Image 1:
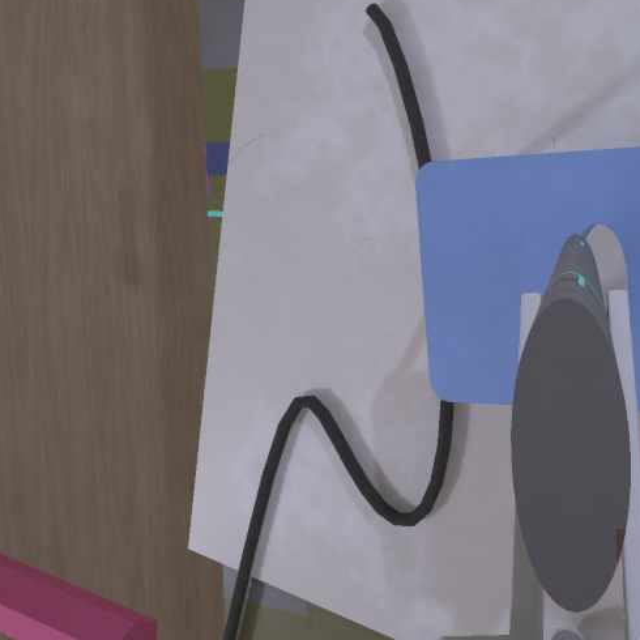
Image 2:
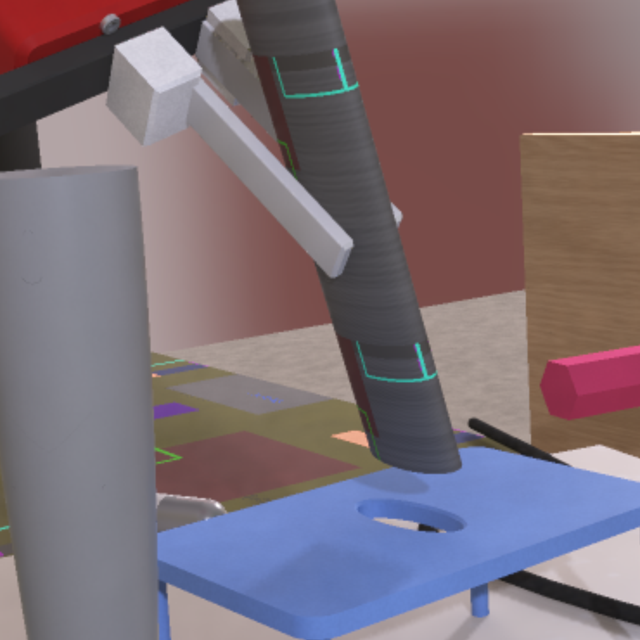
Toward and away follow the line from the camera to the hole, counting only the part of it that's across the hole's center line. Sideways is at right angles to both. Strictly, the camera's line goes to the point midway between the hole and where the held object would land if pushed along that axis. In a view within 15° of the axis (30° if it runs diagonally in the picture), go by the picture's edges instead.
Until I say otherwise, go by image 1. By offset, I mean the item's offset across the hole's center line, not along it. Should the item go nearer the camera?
Yes
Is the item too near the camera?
No
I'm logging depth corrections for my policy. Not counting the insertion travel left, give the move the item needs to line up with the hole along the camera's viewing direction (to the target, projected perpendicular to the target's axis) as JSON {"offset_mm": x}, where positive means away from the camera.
{"offset_mm": -1.9}
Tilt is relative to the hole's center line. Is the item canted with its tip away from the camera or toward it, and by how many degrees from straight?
Tip away from the camera, 15.7°
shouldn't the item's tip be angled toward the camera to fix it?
yes
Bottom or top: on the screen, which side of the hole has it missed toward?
top
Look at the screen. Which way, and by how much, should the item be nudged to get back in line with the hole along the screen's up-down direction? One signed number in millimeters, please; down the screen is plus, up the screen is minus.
+1.5 mm
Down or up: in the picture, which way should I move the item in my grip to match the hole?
down
